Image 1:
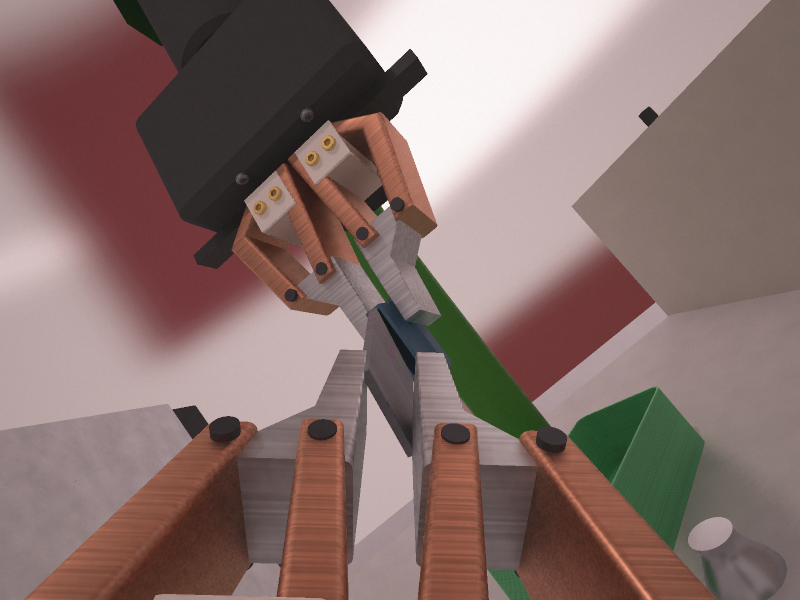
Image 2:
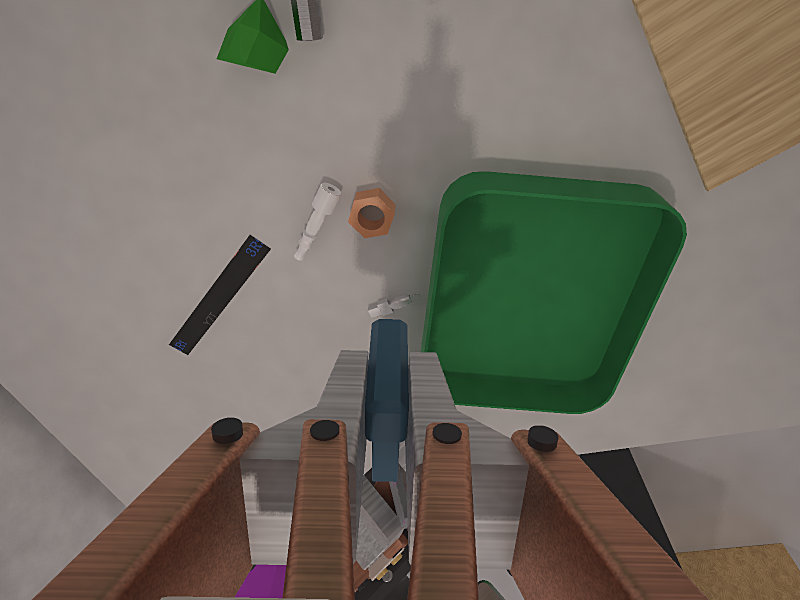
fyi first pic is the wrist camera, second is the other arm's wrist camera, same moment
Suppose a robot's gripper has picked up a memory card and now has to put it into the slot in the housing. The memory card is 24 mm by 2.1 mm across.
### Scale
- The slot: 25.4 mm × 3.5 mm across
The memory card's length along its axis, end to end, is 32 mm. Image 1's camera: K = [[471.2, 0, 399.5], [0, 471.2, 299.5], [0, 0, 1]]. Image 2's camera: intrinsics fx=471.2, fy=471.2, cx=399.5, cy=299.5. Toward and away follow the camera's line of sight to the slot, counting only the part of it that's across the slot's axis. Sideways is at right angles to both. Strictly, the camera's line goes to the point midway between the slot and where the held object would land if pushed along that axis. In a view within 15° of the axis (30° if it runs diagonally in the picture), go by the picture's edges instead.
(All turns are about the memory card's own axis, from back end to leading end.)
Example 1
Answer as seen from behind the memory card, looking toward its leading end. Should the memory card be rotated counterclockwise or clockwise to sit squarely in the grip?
clockwise
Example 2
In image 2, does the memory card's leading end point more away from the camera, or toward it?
toward
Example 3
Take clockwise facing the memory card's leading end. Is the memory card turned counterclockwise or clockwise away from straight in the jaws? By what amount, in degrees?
27° clockwise
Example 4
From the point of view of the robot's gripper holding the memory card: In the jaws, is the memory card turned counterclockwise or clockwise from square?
counterclockwise
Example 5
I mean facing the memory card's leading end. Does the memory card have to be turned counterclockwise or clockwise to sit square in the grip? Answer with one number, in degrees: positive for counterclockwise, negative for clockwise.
27
